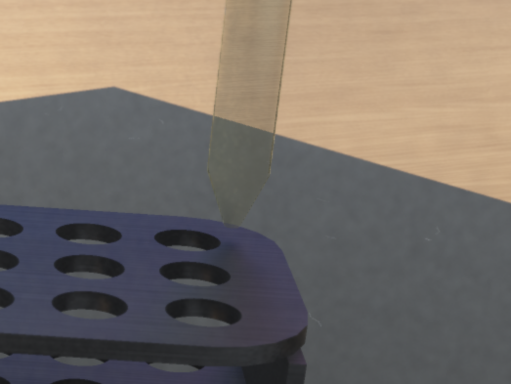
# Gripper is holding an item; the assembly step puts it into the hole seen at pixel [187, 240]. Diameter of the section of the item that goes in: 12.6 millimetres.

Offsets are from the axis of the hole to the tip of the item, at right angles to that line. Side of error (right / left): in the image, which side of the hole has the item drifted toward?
Right

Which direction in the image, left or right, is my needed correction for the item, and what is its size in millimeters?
Left, 8.6 mm

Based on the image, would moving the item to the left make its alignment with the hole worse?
No

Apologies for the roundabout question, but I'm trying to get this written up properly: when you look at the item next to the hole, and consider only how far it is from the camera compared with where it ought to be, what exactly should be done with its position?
Move it closer to the camera

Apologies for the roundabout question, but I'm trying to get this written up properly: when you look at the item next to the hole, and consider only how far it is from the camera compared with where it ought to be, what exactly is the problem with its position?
It's too far from the camera

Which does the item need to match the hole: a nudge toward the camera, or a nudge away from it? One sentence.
It needs a nudge toward the camera.
